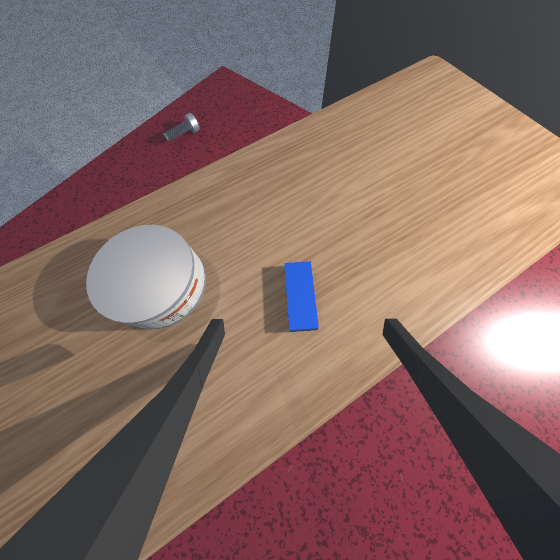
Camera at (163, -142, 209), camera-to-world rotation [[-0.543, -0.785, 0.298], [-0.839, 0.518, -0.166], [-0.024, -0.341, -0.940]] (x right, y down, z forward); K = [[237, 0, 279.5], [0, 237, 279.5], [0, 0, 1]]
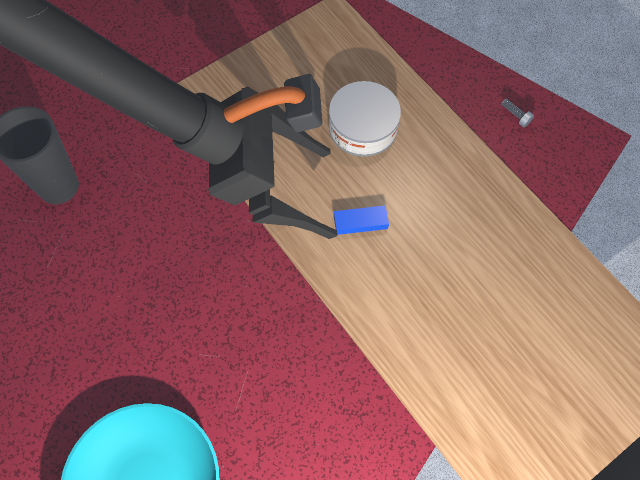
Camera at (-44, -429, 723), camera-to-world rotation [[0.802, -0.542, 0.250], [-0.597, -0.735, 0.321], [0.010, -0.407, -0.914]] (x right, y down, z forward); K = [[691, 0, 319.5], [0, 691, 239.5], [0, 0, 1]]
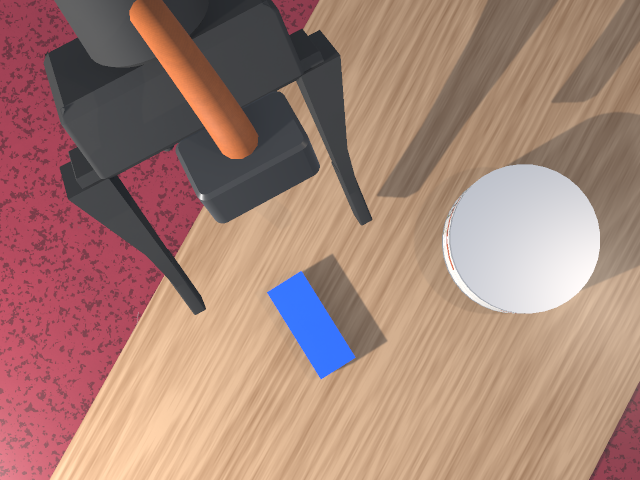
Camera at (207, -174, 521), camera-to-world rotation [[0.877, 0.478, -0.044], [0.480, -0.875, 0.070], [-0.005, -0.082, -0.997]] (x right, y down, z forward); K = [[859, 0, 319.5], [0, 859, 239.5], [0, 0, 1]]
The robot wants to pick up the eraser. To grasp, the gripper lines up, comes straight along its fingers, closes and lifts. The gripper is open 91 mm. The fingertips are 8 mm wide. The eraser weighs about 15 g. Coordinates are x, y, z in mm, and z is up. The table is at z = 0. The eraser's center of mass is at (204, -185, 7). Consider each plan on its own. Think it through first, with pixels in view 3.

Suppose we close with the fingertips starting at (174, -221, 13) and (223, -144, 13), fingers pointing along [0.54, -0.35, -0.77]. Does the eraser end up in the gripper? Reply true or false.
Open fingertips: (236, 353) and (372, 279)
Their height above the table: 13 mm
Way in: clear.
The fingers overlap it by 4 mm from their tips.
Width at the pads: 23 mm
Once gripped, the pads press on it about 5° from head-on.
Weight: about 15 g
Center of mass: (311, 324)
The pads can hold that.
Answer: true

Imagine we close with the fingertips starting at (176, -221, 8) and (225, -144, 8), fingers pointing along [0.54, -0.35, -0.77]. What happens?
Open fingertips: (240, 354) and (374, 281)
Their height above the table: 8 mm
Way in: clear.
The fingers overlap it by 11 mm from their tips.
Width at the pads: 24 mm
Once gripped, the pads press on it head-on.
Weight: about 15 g
Center of mass: (311, 324)
The pads can hold that.
Answer: It's held firmly, and lifts cleanly.

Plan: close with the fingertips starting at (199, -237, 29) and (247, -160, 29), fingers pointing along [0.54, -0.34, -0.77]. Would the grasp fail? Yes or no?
Open fingertips: (257, 401) and (397, 323)
Their height above the table: 29 mm
Way in: clear.
Between the pads: nothing. They close 20 mm to the side of it.
Answer: Yes
